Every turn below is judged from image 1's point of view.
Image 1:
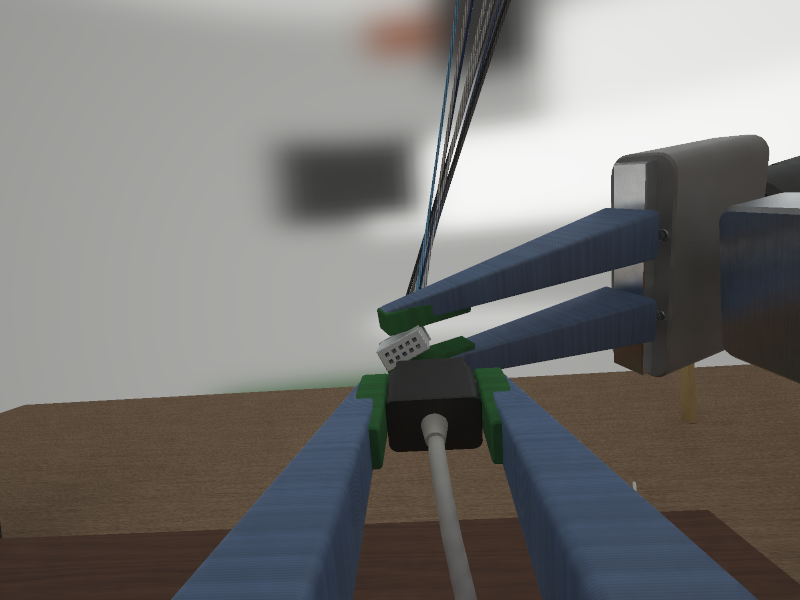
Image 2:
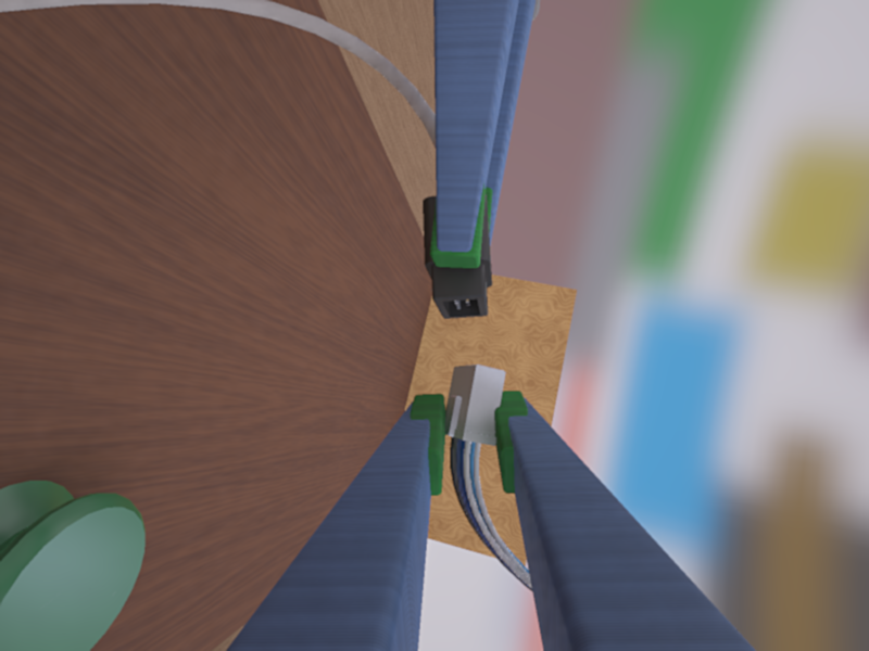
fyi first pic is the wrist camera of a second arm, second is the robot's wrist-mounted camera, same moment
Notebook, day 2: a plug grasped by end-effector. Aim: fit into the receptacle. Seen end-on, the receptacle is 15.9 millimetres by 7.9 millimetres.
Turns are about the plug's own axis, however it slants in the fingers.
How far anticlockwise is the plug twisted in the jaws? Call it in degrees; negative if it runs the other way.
22
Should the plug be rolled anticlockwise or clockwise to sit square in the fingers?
Clockwise
